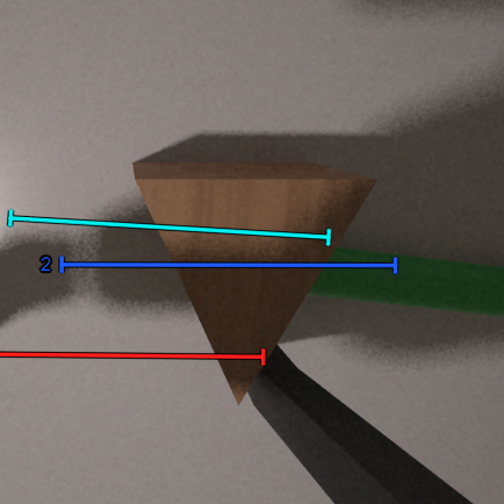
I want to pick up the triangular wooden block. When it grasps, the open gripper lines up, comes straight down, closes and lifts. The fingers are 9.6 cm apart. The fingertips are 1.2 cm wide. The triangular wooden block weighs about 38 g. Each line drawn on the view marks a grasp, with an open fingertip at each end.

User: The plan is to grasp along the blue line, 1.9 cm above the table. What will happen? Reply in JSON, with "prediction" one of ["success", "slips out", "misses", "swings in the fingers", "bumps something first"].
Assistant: {"prediction": "success"}
